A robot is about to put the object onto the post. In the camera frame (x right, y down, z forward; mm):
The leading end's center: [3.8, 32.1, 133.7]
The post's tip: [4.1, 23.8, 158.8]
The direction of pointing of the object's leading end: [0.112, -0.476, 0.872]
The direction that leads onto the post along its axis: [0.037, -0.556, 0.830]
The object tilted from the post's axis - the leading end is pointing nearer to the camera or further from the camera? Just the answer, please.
further

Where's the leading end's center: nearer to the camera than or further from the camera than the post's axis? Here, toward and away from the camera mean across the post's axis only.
nearer

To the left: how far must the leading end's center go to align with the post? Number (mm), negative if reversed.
+1

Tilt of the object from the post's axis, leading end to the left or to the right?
right
